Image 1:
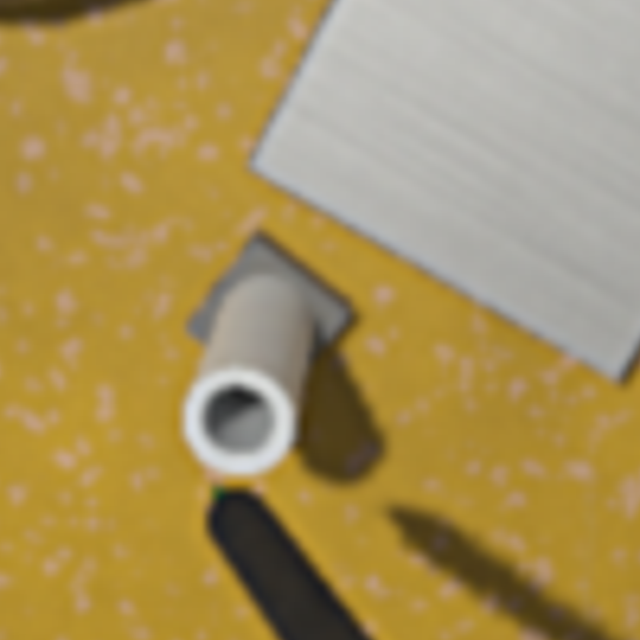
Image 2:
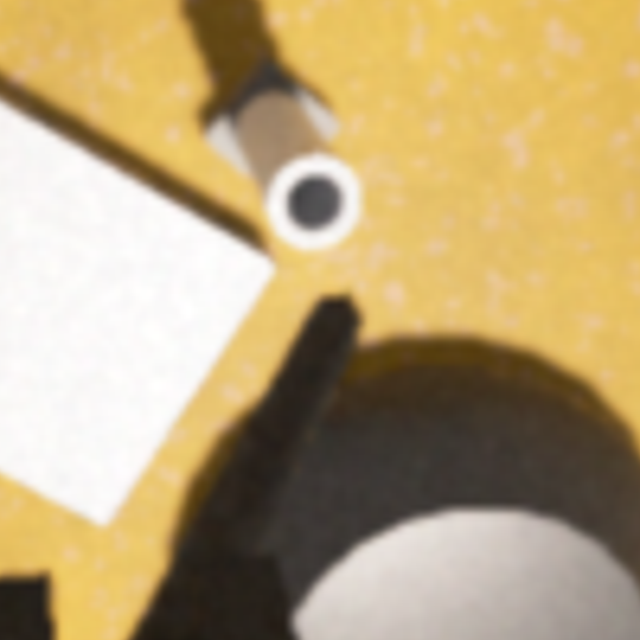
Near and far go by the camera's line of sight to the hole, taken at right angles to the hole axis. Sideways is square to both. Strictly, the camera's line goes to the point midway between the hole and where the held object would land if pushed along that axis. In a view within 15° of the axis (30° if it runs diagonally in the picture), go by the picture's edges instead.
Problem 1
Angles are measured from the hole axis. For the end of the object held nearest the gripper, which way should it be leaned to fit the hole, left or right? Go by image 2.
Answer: right
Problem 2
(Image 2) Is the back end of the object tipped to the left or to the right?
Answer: left
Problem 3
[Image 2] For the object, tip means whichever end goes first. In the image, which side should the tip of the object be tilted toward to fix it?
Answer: Left
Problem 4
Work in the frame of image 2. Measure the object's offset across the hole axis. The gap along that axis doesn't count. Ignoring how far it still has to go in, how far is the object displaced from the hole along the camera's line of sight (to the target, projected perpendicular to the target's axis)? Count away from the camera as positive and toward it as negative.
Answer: +3 mm
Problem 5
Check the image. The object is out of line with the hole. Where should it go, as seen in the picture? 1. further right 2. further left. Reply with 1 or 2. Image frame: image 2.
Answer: 1
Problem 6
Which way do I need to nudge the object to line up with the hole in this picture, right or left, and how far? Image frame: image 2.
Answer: Right, 2 mm
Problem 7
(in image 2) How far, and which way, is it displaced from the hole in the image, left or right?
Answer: 2 mm left
